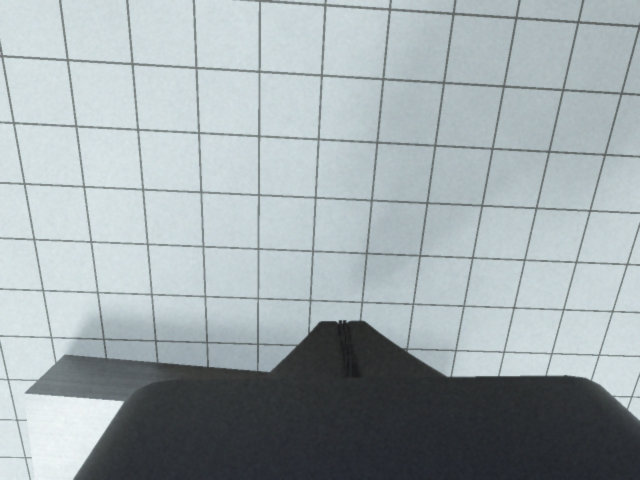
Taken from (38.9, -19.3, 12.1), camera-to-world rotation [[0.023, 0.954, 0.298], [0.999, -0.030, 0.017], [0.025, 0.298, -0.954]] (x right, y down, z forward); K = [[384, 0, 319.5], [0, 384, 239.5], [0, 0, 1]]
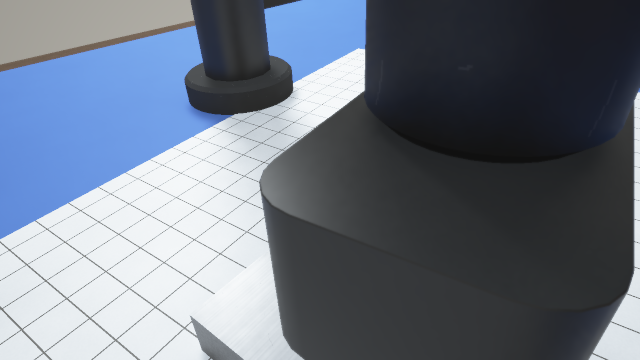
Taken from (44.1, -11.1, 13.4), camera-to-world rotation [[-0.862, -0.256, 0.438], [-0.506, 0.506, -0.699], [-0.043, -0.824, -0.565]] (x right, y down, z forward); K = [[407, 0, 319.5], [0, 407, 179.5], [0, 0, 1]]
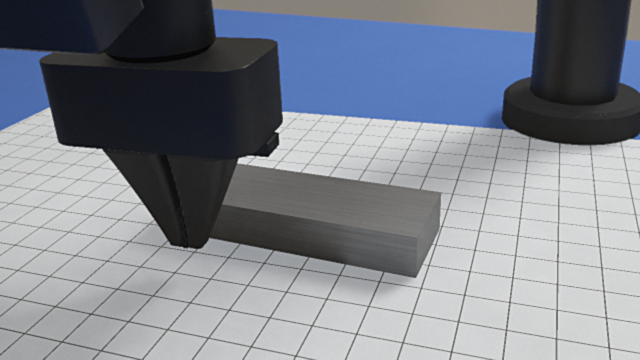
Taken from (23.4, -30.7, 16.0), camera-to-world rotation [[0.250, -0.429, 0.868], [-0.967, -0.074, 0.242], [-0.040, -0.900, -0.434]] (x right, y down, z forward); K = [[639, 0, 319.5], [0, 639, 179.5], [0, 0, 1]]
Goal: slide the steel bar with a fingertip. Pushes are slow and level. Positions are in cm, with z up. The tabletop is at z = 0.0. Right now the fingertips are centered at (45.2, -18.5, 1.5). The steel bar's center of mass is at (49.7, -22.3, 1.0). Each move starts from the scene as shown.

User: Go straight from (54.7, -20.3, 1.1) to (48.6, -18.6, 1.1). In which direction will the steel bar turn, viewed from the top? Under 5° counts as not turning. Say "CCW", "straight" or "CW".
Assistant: CCW

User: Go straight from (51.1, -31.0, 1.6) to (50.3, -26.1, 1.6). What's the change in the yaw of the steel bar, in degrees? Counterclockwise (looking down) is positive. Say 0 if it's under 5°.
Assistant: 0

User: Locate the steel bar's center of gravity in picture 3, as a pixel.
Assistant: (300, 211)

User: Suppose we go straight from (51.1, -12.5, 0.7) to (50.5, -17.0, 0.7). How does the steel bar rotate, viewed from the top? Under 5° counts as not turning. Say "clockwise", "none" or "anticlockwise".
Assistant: none

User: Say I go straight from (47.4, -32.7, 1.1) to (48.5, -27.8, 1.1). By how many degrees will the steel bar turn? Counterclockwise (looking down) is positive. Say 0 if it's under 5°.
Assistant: 0

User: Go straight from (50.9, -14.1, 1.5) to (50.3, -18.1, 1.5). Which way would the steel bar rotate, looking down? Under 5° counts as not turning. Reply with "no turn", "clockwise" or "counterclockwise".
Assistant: no turn

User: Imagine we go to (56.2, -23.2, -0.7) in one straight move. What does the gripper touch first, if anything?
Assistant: The steel bar
